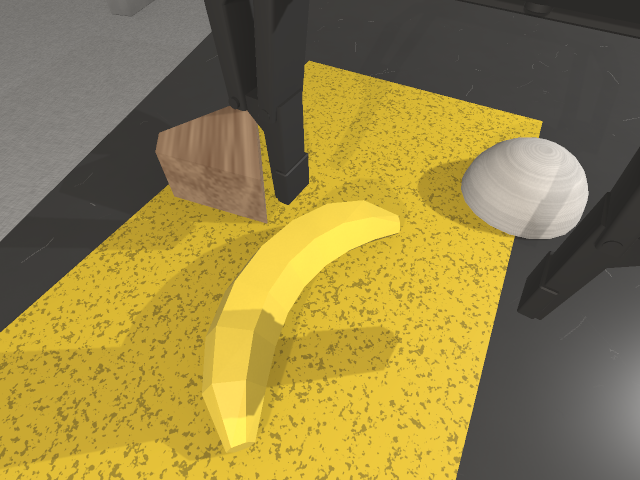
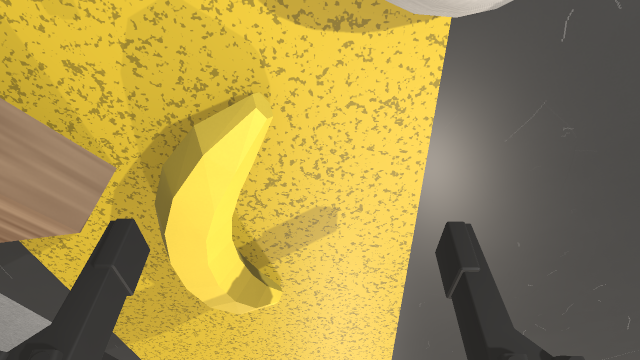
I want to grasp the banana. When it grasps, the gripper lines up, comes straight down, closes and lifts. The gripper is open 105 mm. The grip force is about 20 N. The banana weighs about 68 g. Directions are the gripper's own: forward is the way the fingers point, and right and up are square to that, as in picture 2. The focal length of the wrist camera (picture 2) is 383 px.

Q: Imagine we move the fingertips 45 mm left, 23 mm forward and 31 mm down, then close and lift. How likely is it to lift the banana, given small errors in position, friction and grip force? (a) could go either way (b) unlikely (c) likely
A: a

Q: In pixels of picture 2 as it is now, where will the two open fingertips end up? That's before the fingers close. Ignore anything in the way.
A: (83, 234) and (314, 236)

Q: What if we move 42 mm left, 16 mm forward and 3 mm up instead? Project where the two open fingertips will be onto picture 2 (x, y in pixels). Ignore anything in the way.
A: (43, 193) and (321, 196)

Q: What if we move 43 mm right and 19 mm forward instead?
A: (270, 196) and (540, 198)

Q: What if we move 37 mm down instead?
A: (171, 287) and (420, 289)
